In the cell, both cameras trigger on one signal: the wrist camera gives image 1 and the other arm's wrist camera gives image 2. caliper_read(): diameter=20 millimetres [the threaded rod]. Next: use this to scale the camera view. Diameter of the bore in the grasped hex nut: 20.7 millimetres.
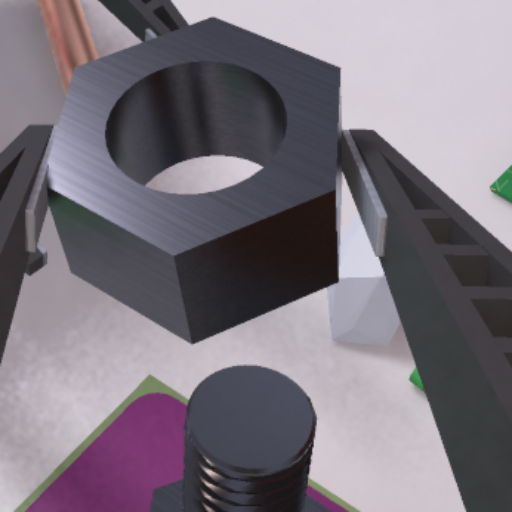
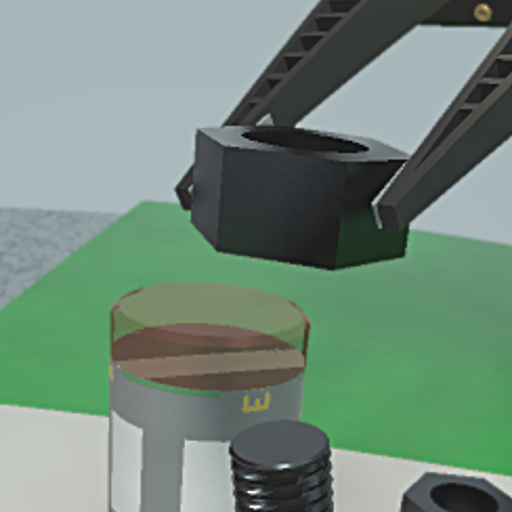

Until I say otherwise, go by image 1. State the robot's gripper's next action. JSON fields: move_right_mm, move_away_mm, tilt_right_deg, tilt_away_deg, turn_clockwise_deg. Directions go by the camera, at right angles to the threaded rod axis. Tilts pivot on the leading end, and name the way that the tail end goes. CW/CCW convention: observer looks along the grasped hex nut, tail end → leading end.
{"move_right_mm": 7.2, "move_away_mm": 0.7, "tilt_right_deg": 7, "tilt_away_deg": 8, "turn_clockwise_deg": 0}
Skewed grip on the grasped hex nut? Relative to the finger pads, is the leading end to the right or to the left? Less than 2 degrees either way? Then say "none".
right
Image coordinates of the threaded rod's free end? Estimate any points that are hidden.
(250, 414)
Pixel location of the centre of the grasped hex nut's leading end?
(210, 217)
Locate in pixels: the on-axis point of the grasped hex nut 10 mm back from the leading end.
(202, 164)
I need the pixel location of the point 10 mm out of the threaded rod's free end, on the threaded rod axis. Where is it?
(254, 372)
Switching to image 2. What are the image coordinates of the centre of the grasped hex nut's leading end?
(295, 239)
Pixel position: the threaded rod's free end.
(279, 441)
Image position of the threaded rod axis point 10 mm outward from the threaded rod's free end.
(275, 394)
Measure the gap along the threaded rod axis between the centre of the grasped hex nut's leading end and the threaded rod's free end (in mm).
41 mm
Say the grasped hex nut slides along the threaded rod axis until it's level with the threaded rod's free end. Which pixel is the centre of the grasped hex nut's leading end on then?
(311, 450)
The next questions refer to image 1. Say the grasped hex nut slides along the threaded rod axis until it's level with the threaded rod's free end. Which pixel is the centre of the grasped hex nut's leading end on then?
(201, 414)
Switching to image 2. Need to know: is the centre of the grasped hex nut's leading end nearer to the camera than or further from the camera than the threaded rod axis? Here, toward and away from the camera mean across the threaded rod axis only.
nearer
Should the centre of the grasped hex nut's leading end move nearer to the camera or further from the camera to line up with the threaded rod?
further
